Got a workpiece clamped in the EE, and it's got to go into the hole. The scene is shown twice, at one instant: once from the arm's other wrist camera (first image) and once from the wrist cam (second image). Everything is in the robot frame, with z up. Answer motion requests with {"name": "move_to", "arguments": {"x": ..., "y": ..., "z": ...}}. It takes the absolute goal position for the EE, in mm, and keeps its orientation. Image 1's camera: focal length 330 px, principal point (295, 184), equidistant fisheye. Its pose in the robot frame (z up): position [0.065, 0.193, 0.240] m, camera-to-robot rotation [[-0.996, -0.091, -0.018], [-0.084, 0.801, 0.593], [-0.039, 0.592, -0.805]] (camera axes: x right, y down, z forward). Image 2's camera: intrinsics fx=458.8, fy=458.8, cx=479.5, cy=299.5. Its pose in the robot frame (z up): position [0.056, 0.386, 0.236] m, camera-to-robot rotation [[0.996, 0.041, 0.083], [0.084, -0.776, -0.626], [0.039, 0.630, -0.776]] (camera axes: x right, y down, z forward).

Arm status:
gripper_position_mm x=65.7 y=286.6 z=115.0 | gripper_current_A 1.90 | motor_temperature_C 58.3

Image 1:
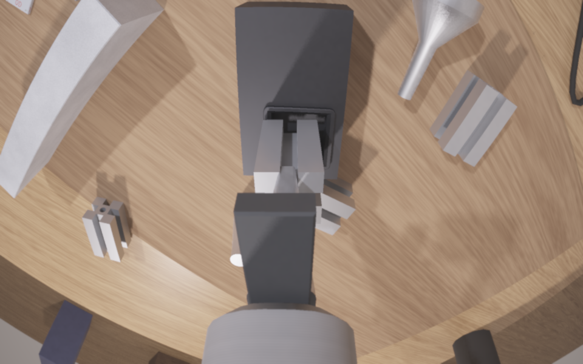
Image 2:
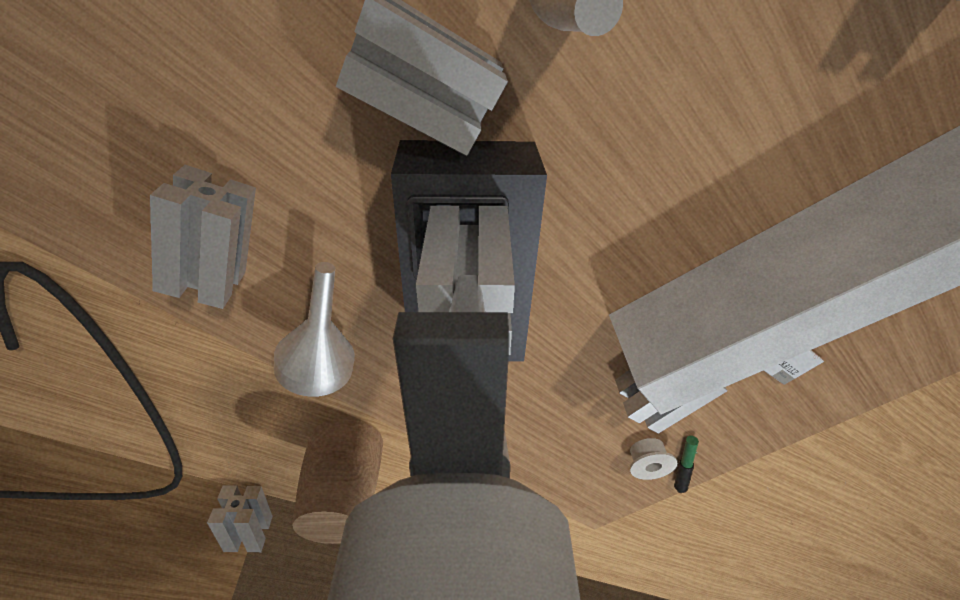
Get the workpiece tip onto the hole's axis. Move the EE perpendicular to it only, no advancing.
{"name": "move_to", "arguments": {"x": 61.3, "y": 284.5, "z": 115.0}}

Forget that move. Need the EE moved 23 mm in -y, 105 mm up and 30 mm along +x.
{"name": "move_to", "arguments": {"x": 95.7, "y": 263.6, "z": 220.0}}
